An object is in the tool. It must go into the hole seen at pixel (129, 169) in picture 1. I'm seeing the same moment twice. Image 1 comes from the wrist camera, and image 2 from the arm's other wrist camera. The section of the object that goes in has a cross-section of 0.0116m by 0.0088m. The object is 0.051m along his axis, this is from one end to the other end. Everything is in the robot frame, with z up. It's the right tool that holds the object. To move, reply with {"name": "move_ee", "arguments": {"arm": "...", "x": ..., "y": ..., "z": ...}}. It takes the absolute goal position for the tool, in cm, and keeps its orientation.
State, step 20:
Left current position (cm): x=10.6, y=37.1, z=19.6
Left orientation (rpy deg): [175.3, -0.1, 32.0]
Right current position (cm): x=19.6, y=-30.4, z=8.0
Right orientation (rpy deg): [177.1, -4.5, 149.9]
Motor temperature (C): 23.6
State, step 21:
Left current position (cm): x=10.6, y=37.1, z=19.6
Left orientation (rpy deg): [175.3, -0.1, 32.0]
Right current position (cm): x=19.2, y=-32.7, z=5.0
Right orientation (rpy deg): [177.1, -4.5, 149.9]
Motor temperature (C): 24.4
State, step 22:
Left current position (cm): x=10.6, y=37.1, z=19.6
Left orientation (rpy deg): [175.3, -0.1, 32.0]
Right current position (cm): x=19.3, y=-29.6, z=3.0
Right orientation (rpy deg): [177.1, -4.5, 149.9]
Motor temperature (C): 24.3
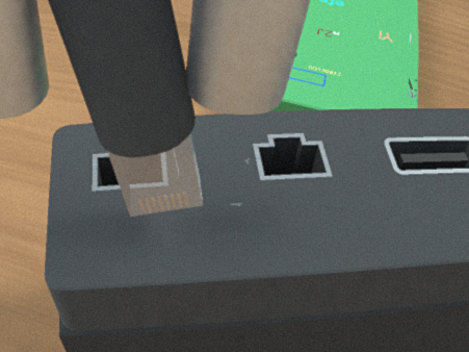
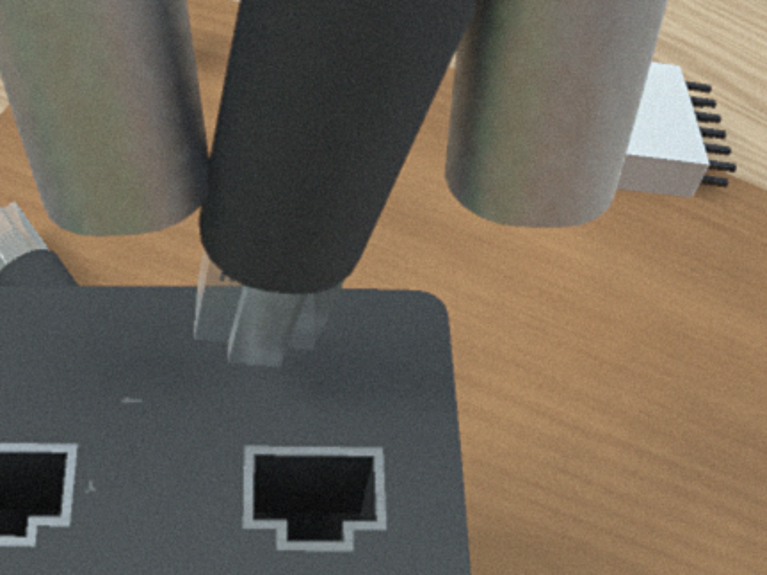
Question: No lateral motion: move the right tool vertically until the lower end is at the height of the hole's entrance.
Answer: {"name": "move_ee", "arguments": {"arm": "right", "x": 19.3, "y": -29.6, "z": 2.1}}
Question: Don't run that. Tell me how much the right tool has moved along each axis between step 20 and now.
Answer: x=-0.3, y=0.8, z=-5.0
